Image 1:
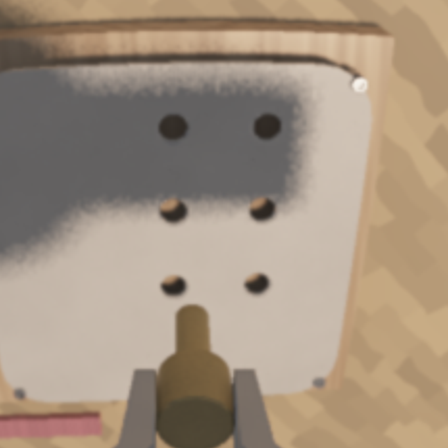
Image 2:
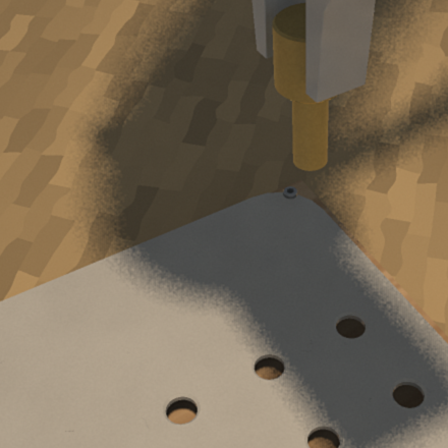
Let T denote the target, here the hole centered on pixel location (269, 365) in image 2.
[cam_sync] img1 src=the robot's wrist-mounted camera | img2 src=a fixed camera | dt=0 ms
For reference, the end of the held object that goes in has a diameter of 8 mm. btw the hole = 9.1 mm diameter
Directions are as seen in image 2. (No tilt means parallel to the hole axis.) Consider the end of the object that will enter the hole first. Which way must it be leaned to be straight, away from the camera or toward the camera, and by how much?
Away from the camera, 3°
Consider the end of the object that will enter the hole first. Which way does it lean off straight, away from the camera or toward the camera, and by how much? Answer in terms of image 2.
Toward the camera, 3°
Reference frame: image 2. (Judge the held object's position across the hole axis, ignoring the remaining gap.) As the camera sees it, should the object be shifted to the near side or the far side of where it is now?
the near side
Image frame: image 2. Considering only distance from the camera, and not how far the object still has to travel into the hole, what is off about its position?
It is too far from the camera
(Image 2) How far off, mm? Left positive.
-9.6 mm
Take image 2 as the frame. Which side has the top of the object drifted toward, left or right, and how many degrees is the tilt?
Left, 2°
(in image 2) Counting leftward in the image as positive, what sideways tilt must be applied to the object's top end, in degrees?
-2°
